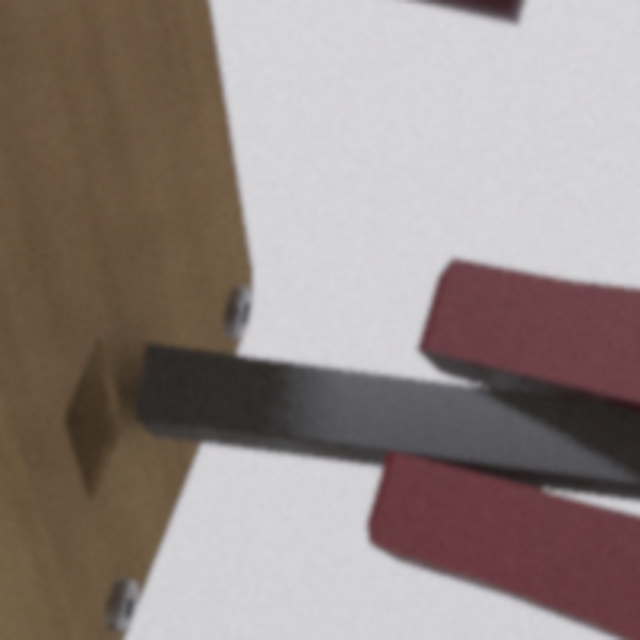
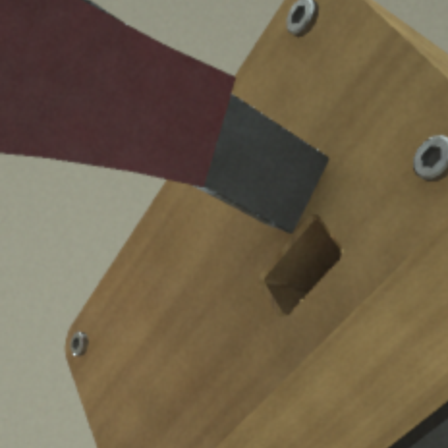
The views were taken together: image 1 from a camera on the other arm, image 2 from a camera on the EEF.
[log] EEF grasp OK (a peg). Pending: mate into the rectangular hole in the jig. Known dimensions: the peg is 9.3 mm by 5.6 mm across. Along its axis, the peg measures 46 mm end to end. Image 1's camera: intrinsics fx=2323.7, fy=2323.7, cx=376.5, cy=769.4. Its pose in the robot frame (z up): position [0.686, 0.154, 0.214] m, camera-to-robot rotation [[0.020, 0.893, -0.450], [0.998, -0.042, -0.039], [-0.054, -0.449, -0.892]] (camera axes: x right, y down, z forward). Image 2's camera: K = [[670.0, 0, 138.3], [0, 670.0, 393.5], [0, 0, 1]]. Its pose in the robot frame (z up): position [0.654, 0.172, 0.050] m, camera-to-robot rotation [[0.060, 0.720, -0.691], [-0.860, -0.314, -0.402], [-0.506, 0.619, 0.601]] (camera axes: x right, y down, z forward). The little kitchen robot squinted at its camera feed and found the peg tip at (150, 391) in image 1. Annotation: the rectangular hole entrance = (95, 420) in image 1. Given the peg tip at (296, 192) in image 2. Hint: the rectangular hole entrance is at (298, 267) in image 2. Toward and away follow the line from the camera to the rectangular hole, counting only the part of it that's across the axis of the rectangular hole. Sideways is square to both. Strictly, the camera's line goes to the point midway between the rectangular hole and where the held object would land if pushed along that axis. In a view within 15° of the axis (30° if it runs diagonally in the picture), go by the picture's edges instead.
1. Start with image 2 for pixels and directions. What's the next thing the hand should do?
Tilt the peg's back end 7 degrees down in the image and 5 degrees toward the camera, pivoting on its leading end. Twist it 26 degrees clockwise, as seen from its back end. Shift the peg 8 mm down in the image and 4 mm toward the camera. Then guide it straight in.
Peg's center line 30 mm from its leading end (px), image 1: (551, 444)
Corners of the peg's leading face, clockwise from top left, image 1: (146, 341), (164, 364), (154, 437), (135, 418)
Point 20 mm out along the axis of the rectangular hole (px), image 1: (364, 479)
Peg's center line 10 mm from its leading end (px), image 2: (234, 156)
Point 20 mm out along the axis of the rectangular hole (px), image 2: (166, 228)
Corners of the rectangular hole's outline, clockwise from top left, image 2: (313, 215), (340, 253), (282, 316), (259, 279)
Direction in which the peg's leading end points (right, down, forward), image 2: [0.80, 0.23, 0.55]
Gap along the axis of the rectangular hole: 1 mm
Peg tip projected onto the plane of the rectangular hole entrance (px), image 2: (301, 194)
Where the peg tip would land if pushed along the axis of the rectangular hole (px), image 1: (138, 388)

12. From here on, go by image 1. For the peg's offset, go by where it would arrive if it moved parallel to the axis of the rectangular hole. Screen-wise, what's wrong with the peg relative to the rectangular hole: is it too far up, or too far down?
It's too far up on the screen.
